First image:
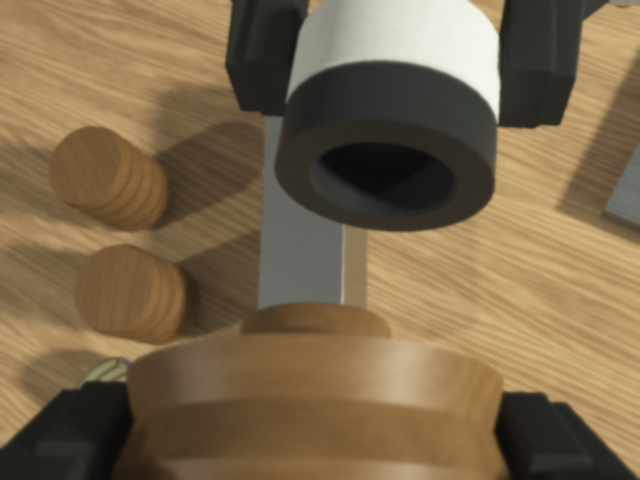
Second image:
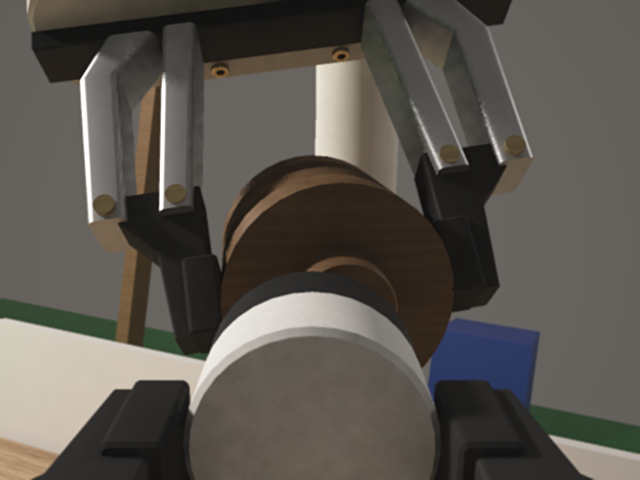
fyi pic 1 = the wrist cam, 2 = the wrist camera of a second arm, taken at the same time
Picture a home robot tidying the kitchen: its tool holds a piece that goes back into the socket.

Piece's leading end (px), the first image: (315, 326)
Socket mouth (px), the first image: (382, 183)
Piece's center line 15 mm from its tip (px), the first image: (312, 442)
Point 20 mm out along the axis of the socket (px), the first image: (366, 312)
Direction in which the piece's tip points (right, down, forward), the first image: [0.03, -0.91, 0.42]
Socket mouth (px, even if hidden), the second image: (312, 369)
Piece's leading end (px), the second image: (346, 313)
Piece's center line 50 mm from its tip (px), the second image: (314, 249)
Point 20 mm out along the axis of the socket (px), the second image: (312, 323)
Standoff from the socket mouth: 2.3 cm
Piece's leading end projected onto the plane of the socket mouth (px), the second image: (353, 363)
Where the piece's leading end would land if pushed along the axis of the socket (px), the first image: (337, 177)
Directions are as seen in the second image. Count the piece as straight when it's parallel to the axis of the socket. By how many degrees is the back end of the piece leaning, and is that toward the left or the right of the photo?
7°, toward the left.
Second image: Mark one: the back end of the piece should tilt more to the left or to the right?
right
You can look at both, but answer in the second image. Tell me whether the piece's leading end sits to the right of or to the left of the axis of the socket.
Right
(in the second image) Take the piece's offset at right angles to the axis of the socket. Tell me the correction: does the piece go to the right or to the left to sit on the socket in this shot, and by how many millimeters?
To the left, 7 millimeters
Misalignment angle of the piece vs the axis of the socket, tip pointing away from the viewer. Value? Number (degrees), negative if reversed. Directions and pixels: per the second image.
0
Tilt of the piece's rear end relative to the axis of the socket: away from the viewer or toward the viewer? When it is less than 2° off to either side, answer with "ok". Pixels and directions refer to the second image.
ok
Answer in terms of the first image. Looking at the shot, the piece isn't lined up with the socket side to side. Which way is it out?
Left
